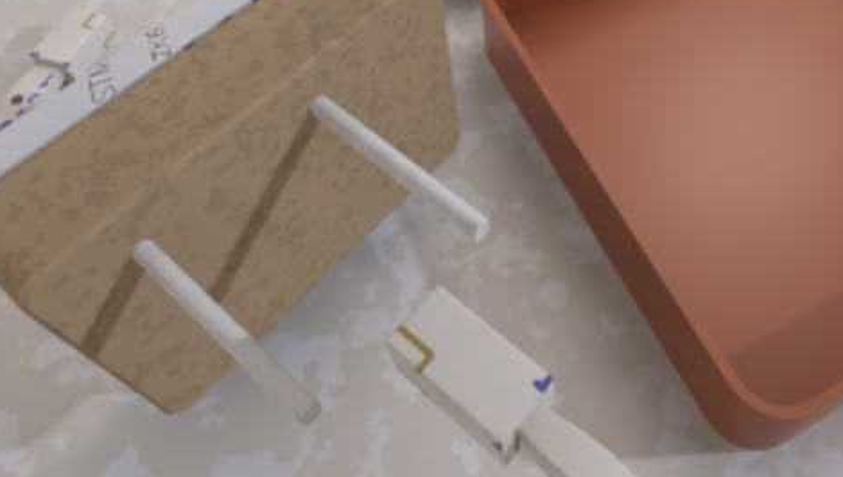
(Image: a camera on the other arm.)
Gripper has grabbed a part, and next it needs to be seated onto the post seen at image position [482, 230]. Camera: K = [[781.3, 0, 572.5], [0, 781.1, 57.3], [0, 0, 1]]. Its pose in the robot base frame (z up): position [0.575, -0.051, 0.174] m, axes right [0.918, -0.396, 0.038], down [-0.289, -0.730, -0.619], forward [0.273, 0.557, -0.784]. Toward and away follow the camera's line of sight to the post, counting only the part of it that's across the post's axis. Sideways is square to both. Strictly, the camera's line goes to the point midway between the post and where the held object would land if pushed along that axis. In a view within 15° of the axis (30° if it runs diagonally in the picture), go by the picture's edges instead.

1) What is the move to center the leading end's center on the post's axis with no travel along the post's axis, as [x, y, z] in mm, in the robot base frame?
[18.0, 10.1, -12.2]
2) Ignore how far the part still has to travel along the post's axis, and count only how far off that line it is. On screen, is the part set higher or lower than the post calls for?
lower
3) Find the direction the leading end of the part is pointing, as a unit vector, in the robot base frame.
[-0.49, 0.87, 0.00]
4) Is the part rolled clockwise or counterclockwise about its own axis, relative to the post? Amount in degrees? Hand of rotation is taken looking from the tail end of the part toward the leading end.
0 degrees
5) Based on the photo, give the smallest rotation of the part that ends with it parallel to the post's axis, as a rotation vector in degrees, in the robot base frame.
[0, 0, 0]
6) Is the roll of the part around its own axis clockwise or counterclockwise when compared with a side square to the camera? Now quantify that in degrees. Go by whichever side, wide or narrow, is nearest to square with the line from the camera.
10 degrees clockwise
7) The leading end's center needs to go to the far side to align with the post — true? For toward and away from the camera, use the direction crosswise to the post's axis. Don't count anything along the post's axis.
Yes
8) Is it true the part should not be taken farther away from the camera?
No
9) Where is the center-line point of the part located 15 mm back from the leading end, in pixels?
(498, 397)
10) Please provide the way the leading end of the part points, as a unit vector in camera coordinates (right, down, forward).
[-0.79, -0.50, 0.35]
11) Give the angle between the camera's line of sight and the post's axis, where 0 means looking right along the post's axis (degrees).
71
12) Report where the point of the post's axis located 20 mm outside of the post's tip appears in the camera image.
(576, 302)
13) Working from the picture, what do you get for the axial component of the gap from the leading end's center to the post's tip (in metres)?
0.0071
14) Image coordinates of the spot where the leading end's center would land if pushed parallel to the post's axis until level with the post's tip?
(381, 296)
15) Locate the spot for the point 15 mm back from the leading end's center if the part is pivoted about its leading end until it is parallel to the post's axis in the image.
(498, 397)
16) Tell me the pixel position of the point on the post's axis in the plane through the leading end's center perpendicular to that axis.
(514, 255)
